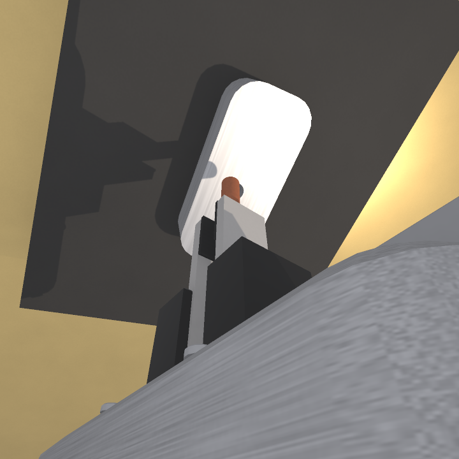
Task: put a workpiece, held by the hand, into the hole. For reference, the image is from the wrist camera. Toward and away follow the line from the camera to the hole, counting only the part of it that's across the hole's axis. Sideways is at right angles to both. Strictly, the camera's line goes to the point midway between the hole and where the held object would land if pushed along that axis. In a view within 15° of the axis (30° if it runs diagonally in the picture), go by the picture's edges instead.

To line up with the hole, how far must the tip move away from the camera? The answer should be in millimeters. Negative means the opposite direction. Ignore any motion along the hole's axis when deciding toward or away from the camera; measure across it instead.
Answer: 8.5
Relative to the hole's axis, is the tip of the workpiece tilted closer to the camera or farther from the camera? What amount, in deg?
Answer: closer, 9 degrees
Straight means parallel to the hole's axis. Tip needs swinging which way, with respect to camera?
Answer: Away from the camera.
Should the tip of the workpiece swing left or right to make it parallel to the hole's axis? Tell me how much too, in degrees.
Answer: left, 18 degrees
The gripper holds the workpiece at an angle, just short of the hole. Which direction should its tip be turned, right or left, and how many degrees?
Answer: Left, 18 degrees
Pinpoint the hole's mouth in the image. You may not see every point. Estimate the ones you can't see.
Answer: [234, 191]
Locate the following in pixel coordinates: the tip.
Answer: [230, 183]
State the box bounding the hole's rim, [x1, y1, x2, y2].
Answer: [225, 182, 243, 200]
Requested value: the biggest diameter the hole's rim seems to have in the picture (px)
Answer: 19 px
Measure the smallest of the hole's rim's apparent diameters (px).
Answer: 17 px
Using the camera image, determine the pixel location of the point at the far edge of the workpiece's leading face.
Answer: [234, 190]
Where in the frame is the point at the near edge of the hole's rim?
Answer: [230, 184]
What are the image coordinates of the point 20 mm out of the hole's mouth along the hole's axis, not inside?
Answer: [246, 212]
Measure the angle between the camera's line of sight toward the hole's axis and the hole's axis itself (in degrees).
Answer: 26 degrees
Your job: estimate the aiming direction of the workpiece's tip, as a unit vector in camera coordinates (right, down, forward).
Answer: [0.00, -0.71, 0.70]
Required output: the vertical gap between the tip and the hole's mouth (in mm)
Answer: 10.2 mm
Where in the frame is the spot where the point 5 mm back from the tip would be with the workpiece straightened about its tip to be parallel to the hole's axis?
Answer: [233, 188]
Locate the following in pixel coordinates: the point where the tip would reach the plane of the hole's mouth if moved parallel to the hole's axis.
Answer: [225, 175]
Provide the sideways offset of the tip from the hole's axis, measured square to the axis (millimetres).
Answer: 8.5 mm
